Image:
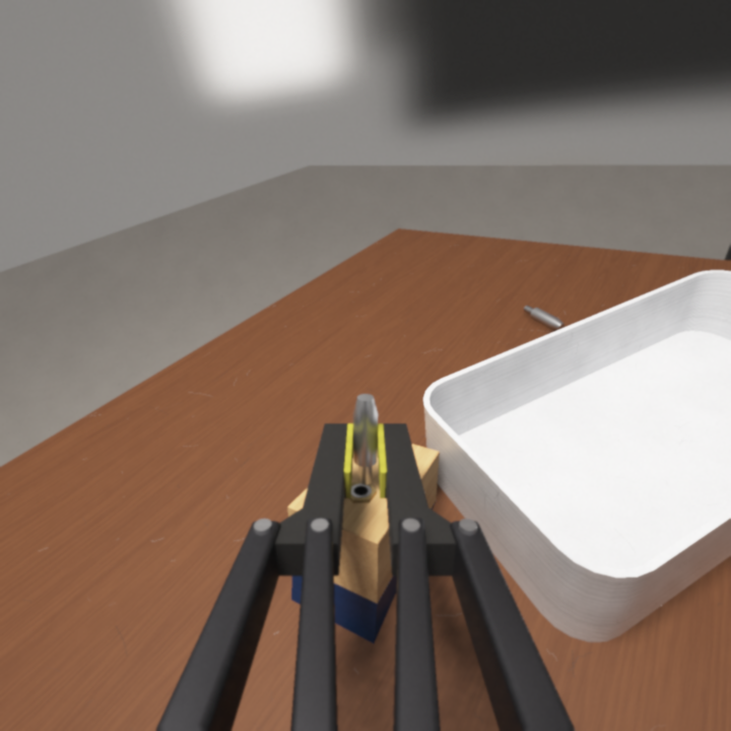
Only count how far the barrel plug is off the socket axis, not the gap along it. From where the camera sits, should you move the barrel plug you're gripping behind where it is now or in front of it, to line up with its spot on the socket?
In front
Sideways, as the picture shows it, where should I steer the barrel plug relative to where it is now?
Further left
